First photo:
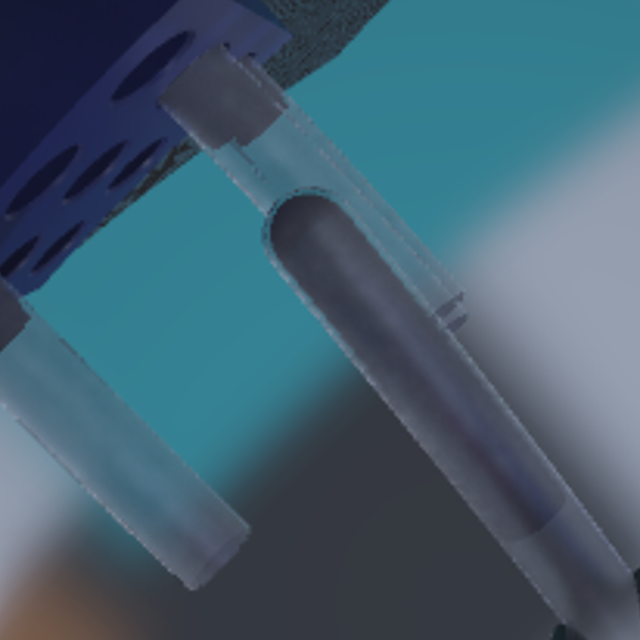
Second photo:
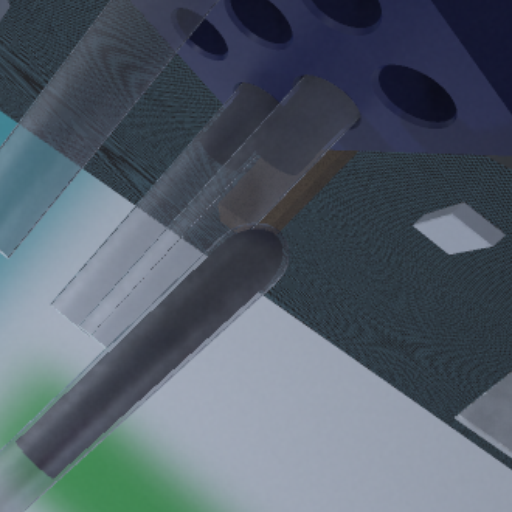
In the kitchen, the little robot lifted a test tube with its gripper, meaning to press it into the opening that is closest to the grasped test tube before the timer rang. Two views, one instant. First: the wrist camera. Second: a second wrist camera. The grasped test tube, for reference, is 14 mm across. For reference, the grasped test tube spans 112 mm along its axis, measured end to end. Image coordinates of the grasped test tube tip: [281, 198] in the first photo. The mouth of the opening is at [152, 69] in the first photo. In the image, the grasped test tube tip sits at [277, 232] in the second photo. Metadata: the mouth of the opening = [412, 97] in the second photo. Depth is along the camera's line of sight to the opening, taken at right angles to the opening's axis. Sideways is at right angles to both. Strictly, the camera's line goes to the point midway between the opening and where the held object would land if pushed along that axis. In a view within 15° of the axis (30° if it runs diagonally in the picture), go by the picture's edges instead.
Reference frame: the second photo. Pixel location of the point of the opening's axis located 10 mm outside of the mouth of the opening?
[360, 150]

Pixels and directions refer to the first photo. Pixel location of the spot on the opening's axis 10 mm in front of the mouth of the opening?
[198, 116]

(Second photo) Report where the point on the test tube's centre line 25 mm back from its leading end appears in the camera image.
[170, 333]

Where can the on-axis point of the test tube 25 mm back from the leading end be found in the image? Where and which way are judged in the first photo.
[388, 330]

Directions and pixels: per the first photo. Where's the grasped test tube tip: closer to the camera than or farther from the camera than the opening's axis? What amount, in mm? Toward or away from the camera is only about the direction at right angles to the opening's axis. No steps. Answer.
1.2 mm farther

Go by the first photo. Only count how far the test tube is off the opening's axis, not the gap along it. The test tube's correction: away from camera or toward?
Toward the camera.

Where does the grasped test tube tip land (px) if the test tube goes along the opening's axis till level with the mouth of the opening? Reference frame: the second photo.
[407, 99]

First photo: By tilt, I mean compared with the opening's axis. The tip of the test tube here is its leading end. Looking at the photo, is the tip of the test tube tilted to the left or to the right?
To the right.

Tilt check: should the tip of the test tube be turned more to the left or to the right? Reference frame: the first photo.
left

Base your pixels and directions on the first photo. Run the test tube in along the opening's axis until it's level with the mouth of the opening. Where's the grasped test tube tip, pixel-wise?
[157, 67]

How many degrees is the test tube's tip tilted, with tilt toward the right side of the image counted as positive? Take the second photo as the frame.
3°

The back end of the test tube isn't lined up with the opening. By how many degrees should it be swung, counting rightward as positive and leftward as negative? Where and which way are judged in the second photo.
+3°
